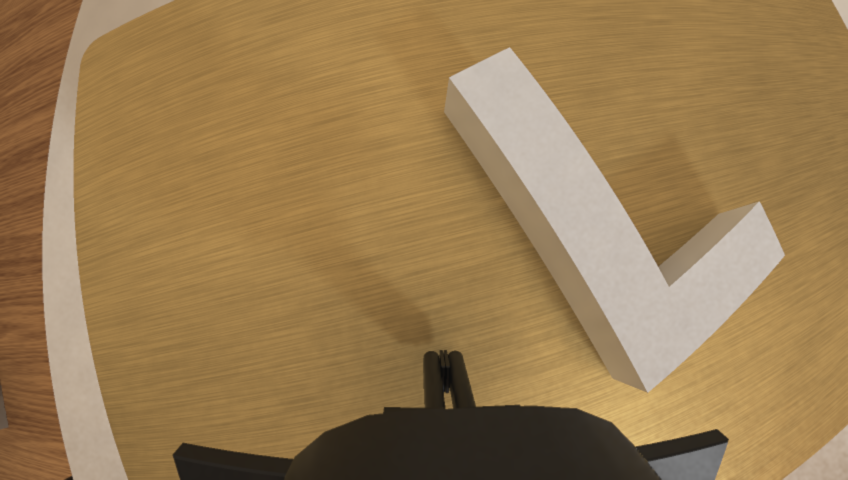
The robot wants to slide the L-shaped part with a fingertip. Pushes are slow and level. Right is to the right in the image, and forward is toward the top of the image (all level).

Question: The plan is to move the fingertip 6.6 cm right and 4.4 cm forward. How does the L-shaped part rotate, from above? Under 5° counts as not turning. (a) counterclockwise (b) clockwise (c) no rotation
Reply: c

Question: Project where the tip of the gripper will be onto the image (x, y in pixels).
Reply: (606, 245)

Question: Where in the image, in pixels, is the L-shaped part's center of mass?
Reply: (623, 239)
